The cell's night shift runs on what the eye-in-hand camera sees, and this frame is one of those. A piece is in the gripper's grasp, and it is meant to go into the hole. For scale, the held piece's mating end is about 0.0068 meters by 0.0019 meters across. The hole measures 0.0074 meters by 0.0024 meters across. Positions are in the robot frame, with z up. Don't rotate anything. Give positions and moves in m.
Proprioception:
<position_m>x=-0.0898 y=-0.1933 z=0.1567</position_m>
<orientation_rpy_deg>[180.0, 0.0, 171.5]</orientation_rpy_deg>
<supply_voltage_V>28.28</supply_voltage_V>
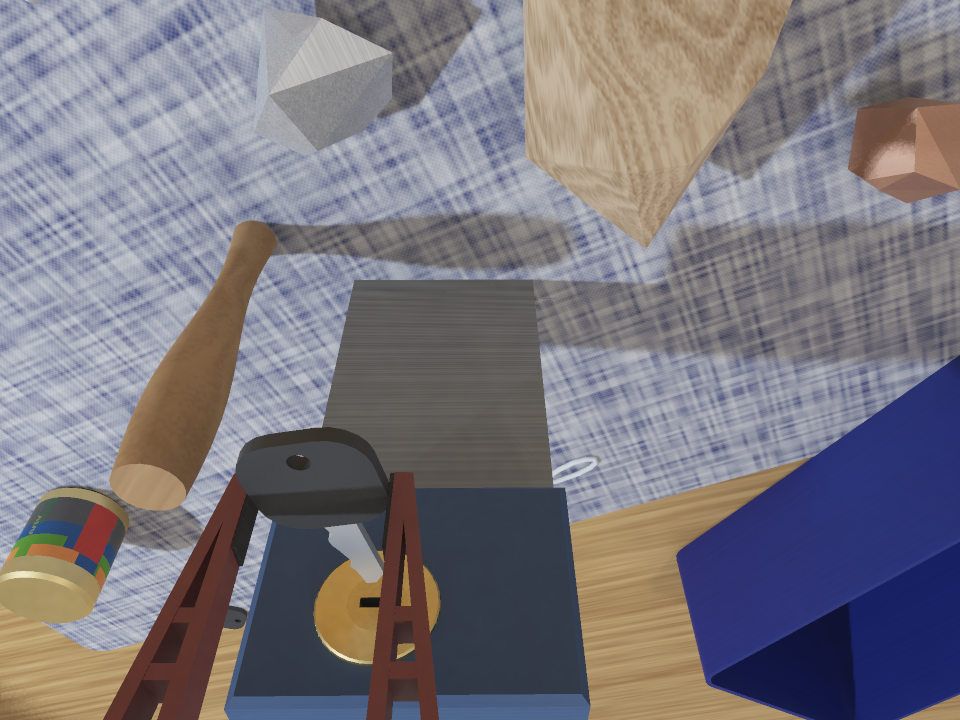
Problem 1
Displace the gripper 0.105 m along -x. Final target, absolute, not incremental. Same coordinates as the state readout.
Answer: x=-0.1948 y=-0.1933 z=0.1567
